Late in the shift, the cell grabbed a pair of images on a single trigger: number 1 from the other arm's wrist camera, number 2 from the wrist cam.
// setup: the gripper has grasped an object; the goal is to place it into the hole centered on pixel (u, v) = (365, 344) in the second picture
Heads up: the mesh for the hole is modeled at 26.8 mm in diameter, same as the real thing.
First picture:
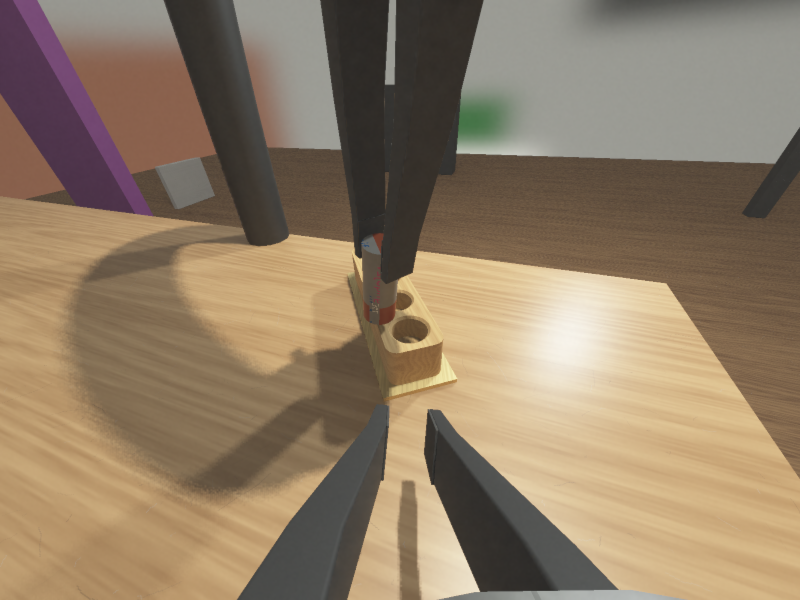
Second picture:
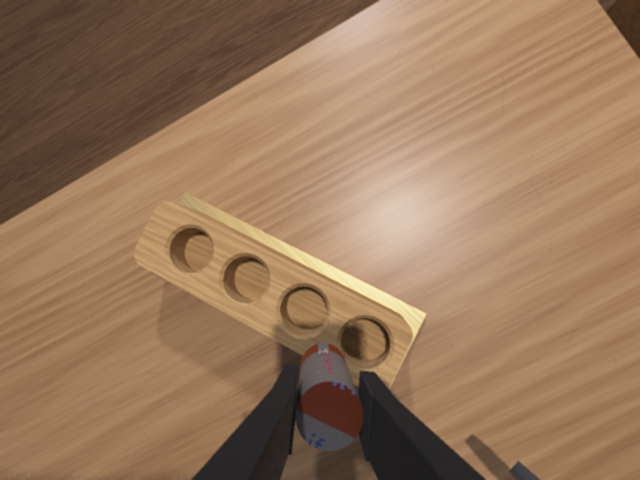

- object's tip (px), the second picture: (323, 366)
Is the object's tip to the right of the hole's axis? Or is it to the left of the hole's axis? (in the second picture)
left
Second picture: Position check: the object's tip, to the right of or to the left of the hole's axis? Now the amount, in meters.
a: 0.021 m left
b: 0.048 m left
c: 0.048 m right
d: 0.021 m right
a
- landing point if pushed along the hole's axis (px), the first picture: (380, 321)
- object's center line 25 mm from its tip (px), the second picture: (325, 382)
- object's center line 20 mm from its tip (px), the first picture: (379, 292)
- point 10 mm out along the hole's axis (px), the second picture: (365, 348)
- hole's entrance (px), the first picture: (409, 328)
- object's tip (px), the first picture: (379, 313)
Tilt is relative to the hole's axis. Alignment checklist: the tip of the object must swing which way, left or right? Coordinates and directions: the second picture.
right
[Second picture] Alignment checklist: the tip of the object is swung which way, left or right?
left
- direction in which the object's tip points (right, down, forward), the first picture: [-0.07, 0.73, 0.68]
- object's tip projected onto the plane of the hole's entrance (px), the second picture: (325, 361)
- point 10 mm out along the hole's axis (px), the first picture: (409, 318)
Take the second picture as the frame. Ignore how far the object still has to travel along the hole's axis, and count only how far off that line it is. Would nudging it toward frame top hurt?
No
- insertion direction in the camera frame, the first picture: [0.03, 0.81, 0.59]
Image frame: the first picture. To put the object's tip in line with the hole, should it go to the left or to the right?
right
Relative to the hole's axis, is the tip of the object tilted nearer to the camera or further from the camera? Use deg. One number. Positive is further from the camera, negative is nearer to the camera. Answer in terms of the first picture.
7
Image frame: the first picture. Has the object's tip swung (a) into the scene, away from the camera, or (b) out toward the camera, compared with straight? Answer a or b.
a
